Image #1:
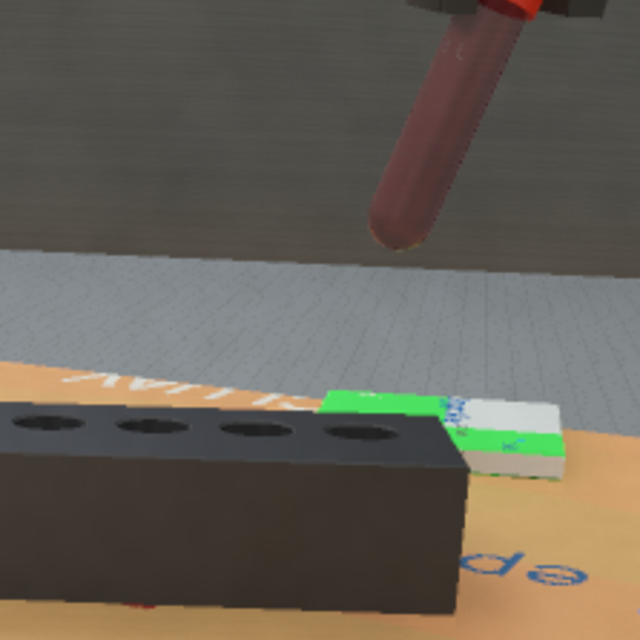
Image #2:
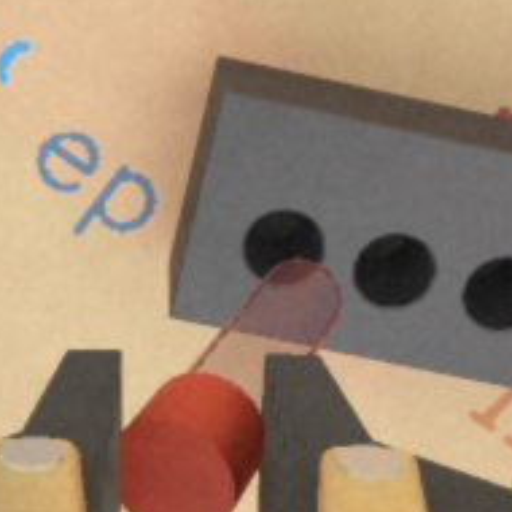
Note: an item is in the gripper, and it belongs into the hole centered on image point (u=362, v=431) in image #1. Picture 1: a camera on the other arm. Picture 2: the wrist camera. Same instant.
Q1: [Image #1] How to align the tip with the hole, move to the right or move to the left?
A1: Left
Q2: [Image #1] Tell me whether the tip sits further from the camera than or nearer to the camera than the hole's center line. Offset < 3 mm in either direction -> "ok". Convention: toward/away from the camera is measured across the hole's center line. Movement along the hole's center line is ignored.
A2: Nearer
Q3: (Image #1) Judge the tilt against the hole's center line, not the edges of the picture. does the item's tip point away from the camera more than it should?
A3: no
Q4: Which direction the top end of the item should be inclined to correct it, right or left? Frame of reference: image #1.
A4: It should be inclined to the left.
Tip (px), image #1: (387, 247)
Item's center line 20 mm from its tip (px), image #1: (444, 119)
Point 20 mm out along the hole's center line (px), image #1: (371, 308)
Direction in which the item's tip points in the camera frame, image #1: [-0.38, 0.88, 0.29]
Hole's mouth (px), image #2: (283, 249)
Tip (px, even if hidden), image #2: (310, 285)
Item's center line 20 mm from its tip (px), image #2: (261, 354)
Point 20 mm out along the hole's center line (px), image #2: (296, 304)
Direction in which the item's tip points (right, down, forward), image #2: [0.39, -0.32, 0.87]
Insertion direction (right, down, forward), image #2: [0.02, -0.35, 0.94]
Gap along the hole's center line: 30.2 mm
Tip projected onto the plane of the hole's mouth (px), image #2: (288, 204)
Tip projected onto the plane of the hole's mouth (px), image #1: (372, 441)
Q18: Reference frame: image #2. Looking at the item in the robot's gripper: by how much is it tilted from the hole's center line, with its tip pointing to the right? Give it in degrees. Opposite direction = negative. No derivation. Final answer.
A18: 21
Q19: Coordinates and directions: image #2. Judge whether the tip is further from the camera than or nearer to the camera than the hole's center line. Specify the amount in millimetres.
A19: Nearer, 6.8 mm
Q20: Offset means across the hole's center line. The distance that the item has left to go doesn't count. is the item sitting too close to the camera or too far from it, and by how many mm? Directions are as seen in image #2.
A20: too close to the camera, 6.8 mm
